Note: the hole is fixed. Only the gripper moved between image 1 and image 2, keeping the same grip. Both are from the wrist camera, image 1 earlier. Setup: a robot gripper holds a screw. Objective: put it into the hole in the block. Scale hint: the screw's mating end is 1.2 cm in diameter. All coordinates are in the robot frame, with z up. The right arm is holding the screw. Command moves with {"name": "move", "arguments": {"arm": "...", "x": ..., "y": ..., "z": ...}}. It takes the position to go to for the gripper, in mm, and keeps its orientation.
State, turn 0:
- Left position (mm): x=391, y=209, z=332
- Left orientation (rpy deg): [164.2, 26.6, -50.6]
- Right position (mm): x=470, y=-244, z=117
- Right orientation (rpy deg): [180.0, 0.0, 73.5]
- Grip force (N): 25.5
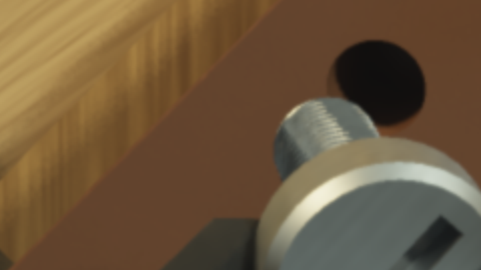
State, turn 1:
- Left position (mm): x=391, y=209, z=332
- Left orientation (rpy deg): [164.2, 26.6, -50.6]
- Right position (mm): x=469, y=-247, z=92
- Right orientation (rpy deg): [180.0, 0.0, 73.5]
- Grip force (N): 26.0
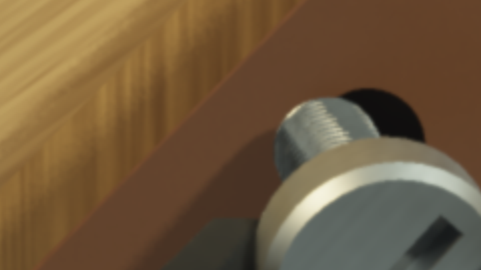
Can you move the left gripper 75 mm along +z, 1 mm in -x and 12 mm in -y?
{"name": "move", "arguments": {"arm": "left", "x": 390, "y": 197, "z": 407}}

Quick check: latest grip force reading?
26.0 N
